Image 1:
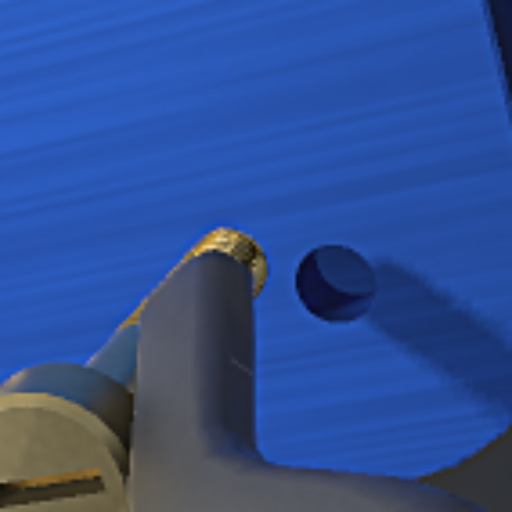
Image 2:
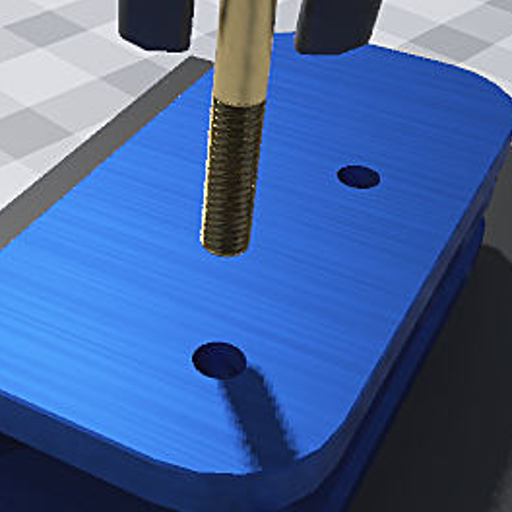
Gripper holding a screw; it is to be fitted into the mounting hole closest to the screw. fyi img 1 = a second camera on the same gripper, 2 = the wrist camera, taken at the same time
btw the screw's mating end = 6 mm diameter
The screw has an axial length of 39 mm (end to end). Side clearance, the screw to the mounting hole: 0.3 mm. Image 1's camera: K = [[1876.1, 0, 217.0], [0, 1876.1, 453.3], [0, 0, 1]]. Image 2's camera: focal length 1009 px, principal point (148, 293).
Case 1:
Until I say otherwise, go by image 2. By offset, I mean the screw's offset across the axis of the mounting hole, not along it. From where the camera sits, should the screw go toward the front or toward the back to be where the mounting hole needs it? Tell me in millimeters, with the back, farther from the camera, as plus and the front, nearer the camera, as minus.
-7.4 mm
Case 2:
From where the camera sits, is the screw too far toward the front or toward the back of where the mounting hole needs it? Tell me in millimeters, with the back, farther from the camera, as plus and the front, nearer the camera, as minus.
+7.4 mm
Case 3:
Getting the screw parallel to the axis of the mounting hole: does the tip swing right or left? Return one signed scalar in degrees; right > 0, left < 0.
0
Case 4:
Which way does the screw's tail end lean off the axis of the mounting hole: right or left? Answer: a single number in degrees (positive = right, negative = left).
0
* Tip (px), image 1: (231, 265)
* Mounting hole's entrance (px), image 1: (335, 284)
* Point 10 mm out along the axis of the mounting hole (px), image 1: (305, 328)
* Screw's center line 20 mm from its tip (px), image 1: (146, 365)
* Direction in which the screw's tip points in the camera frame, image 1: [0.28, -0.41, 0.87]
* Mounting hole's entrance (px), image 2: (219, 360)
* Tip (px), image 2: (225, 243)
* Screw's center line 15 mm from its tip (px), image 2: (235, 133)
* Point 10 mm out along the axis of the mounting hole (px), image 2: (225, 296)
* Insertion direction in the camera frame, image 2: [-0.03, 0.77, 0.63]
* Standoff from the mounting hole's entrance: 12.0 mm
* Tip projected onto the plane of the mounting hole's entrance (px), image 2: (217, 320)
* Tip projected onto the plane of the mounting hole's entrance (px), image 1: (273, 216)
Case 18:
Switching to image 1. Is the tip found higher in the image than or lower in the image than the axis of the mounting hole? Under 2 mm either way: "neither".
Higher
